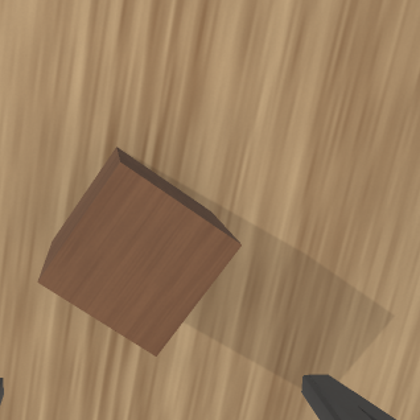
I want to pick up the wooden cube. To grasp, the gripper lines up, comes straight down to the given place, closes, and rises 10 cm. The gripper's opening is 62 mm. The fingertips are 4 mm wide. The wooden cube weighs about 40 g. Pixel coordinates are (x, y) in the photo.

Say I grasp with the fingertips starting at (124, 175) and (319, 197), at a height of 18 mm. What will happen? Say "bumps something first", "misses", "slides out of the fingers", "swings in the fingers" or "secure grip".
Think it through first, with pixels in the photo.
Way in: a finger hits the wooden cube at (124, 182).
Answer: bumps something first
